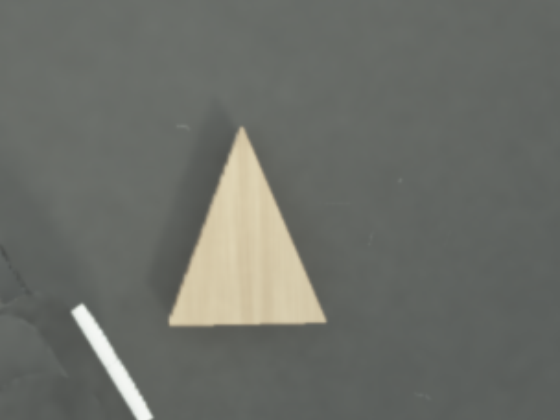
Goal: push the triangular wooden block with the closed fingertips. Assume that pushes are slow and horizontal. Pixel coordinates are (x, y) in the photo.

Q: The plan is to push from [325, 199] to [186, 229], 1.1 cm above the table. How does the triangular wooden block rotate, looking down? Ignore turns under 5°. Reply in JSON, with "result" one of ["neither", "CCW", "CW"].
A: {"result": "CCW"}
